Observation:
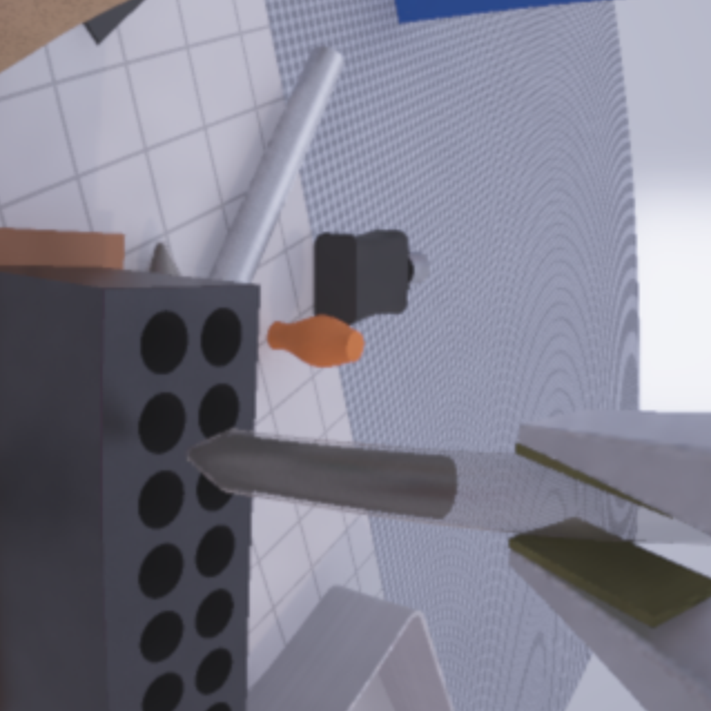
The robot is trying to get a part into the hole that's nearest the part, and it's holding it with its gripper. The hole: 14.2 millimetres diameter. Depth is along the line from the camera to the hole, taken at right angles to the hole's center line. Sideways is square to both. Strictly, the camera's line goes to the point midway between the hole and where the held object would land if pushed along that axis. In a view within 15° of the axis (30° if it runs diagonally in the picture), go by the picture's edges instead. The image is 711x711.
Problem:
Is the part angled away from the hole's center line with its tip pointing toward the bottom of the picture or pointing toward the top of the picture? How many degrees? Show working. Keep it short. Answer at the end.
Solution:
Tip at [191, 453]
50 mm back along its center line: [400, 483]
If it were straight, that would be at [398, 512]
The difference has a component of 29.0 px toward the top of the picture
At about 5.73 px/mm, that's 29.0 / 5.73 = 5.1 mm
Its back end leans asin(5.1 / 50) = 6° that way, so its tip points toward the bottom of the picture
Final answer: 6° down
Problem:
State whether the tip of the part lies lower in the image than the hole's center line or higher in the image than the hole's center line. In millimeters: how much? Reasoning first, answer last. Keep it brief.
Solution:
Tip at [191, 453], hole at [162, 423]
Gap along the axis ≈ 10.4 mm
Pushed straight in, it lands at [158, 442]
Its miss has a component of 20.1 px toward the bottom of the picture
Scale that way ≈ 4.48 px/mm
Offset = 20.1 / 4.48 = 4.5 mm
Final answer: 4.5 mm lower
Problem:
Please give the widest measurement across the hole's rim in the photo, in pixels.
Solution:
64
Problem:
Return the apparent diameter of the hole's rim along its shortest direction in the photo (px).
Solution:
46
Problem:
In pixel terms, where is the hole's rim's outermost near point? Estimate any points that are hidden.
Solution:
[140, 415]
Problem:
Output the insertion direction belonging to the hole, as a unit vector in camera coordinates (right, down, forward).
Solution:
[-0.79, 0.00, 0.61]
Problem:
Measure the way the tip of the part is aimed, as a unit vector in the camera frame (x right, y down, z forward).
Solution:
[-0.80, 0.10, 0.59]
